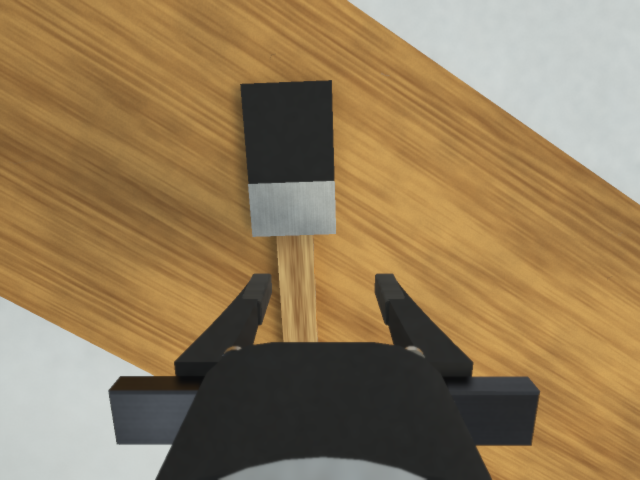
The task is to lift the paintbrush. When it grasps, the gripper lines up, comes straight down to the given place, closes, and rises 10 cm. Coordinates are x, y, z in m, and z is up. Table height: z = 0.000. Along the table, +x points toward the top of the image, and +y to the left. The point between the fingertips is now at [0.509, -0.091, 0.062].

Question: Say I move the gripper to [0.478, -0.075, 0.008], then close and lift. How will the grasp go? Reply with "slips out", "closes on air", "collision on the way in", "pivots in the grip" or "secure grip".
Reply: secure grip

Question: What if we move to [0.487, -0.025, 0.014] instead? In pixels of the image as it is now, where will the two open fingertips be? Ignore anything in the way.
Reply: [155, 290] and [231, 290]

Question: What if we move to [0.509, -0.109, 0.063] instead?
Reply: [318, 284] and [421, 284]

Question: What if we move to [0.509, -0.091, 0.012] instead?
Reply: [284, 247] and [362, 247]
